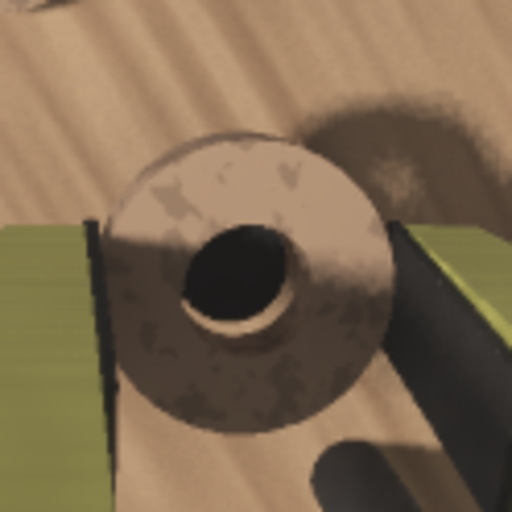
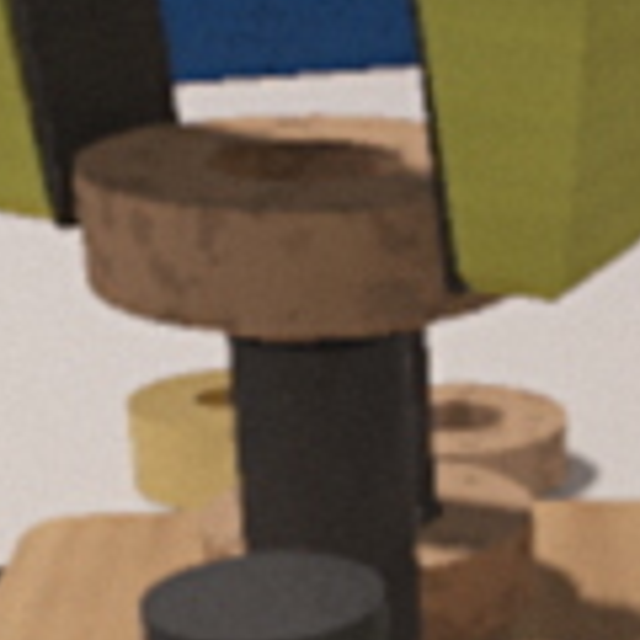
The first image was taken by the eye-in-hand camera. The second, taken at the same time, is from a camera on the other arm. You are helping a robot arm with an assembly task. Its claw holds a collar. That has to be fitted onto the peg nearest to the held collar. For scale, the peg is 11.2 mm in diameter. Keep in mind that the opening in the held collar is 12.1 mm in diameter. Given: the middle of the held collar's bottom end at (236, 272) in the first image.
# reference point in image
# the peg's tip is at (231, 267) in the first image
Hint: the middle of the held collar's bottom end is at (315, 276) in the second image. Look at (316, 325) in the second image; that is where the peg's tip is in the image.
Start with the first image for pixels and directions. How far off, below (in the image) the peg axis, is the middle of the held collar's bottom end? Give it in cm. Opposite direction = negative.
-0.02
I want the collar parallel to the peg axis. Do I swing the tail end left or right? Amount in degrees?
0°
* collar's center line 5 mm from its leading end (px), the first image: (245, 284)
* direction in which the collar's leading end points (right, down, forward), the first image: [0.00, -0.22, 0.97]
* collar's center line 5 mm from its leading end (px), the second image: (310, 199)
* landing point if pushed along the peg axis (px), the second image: (318, 324)
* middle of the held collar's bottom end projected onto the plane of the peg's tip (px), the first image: (231, 265)
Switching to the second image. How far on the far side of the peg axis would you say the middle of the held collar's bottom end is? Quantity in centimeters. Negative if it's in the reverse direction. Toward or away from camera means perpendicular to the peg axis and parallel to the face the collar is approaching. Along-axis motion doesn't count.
0.01
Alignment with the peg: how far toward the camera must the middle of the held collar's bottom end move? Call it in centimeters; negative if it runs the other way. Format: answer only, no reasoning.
0.01
